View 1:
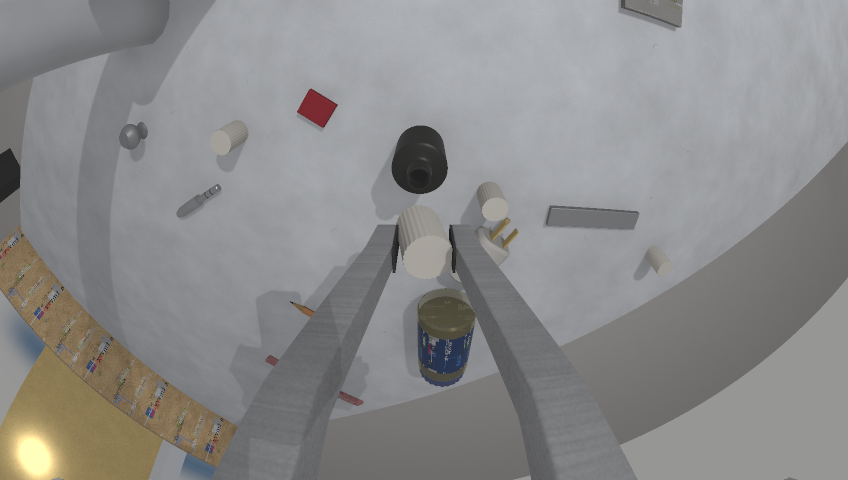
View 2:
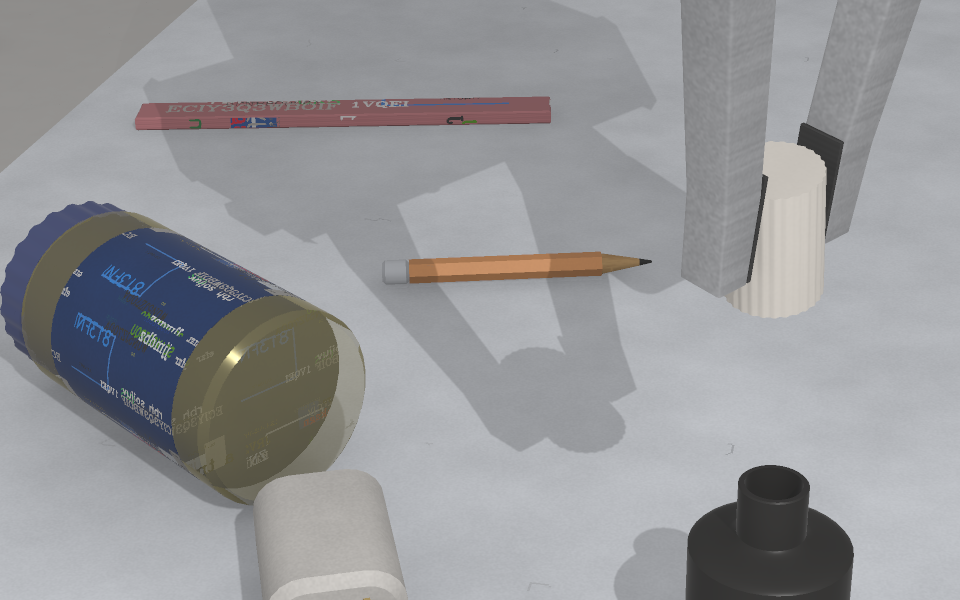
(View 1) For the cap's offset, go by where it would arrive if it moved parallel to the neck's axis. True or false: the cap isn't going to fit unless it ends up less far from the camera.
True
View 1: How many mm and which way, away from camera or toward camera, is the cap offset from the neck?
3.1 mm away from the camera.
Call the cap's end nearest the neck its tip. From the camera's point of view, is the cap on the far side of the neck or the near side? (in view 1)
The far side
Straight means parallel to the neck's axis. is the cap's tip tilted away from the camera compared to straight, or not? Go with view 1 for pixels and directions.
yes
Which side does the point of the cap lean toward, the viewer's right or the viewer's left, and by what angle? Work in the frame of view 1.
The viewer's left, 10°
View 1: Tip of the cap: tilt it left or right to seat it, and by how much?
Right by 10°
